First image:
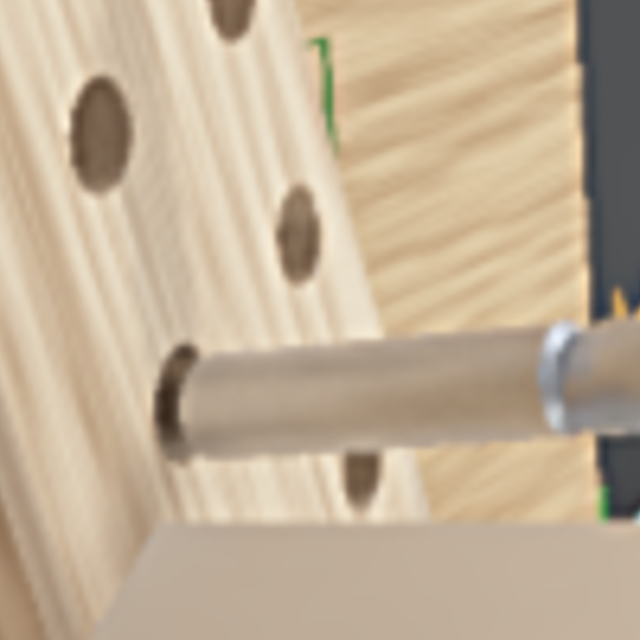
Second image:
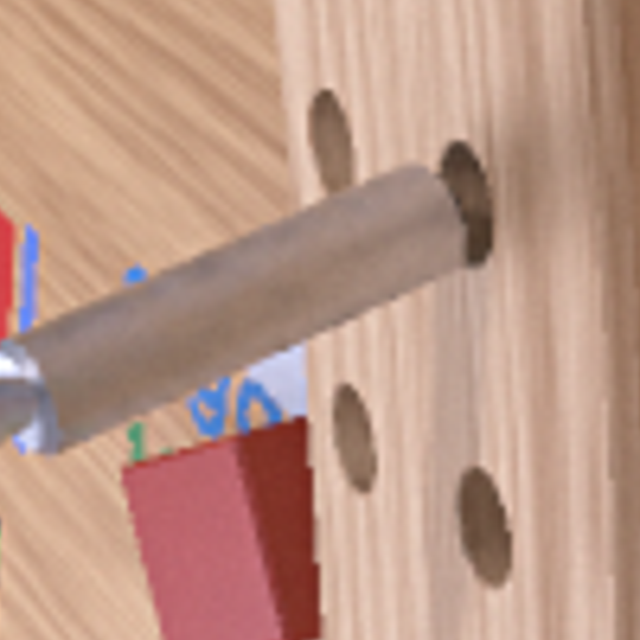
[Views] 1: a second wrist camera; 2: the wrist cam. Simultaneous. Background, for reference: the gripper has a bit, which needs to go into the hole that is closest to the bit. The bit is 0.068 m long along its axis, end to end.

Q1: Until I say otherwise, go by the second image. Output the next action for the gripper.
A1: Swing the bit's tail end 12° up in the image and 7° away from the camera, pivoting on its leading end. Move the bit 0.6 mm away from the camera. Then guide it straight in.

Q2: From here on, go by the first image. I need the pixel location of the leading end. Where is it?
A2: (208,407)

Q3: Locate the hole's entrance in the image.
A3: (184,403)

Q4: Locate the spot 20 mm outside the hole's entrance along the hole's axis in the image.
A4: (454,395)

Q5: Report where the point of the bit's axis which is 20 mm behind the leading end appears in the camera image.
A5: (446,388)

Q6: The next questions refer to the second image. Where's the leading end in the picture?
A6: (438,213)

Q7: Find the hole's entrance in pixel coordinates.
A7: (464,204)

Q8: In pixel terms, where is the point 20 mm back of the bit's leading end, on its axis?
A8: (169,335)

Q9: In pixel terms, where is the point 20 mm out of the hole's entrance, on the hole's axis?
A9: (166,261)

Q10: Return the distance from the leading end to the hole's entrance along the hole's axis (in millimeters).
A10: 2.1

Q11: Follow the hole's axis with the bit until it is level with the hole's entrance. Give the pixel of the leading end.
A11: (468,207)

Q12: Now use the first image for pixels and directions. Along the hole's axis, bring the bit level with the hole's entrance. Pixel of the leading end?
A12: (180,408)
